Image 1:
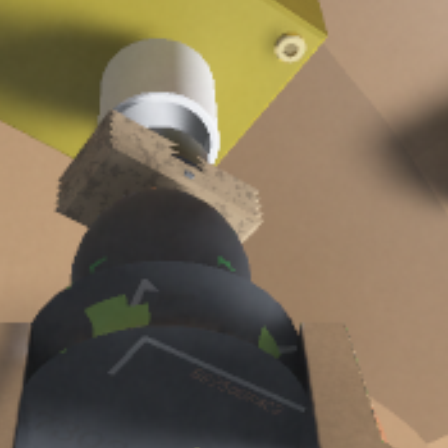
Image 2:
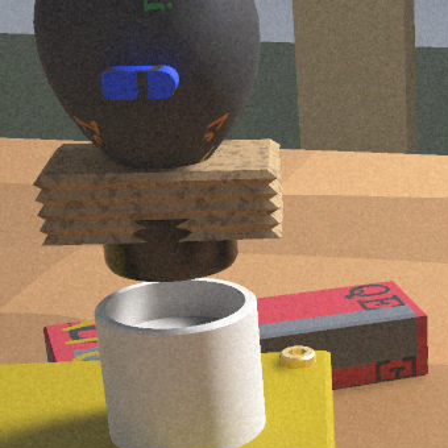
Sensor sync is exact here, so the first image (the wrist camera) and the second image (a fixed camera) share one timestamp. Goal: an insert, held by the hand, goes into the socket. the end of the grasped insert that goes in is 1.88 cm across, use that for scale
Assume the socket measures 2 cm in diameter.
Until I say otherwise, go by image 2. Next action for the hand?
It's lined up and straight, so slide it straight in.
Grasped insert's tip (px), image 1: [159, 166]
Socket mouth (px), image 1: [158, 145]
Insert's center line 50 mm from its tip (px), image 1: [161, 366]
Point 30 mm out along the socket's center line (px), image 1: [159, 249]
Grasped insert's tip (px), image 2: [172, 261]
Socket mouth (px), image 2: [176, 303]
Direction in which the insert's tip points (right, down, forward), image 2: [-0.01, 0.91, 0.42]
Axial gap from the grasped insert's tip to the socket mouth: 6.5 mm
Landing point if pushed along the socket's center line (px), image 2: [177, 303]
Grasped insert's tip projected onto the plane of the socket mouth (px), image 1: [158, 146]
